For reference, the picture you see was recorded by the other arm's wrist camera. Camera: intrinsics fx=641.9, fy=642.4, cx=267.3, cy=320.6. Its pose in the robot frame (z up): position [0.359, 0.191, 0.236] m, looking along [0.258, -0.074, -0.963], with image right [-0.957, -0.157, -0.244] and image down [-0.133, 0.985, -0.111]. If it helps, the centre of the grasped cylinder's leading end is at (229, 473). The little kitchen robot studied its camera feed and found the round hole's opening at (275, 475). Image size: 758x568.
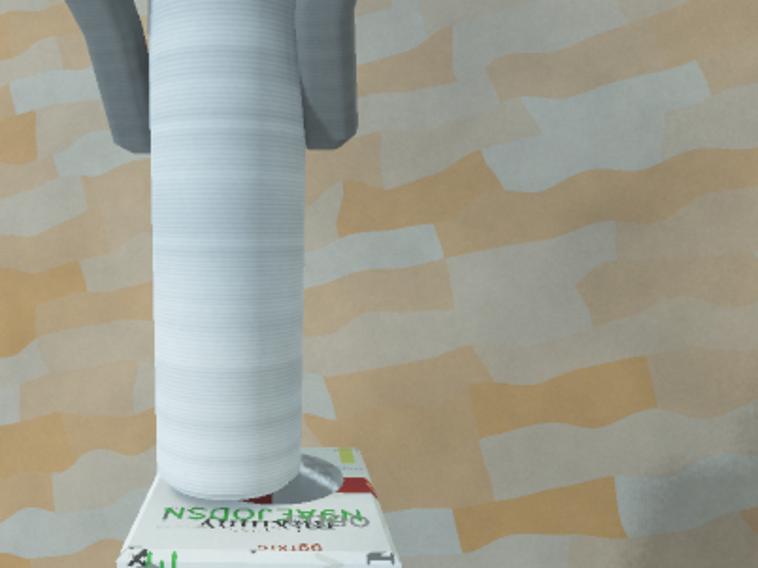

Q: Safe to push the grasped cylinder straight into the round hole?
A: Not yet. Move the grasped cylinder 7.8 mm right and 5.2 mm away from the camera. Then guide it straight in.
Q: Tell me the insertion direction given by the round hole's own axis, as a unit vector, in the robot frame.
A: [-0.08, 0.96, -0.26]
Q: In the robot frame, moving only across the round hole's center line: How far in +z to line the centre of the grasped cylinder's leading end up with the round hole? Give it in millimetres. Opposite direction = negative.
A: -6.9
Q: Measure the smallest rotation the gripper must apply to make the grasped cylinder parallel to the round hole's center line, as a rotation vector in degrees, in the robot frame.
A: [0, 0, 0]
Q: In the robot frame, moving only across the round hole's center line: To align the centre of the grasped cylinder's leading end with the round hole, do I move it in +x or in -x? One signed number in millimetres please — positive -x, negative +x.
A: +5.9
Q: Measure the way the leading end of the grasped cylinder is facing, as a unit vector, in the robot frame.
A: [-0.08, 0.96, -0.26]
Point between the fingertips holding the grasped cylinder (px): (233, 145)
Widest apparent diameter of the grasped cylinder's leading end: 123 px
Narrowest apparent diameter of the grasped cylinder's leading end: 48 px
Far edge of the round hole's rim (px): (273, 451)
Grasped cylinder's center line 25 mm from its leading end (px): (229, 325)
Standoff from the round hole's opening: 2.4 mm
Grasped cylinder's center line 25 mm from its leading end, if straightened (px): (229, 325)
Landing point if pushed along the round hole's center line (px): (229, 487)
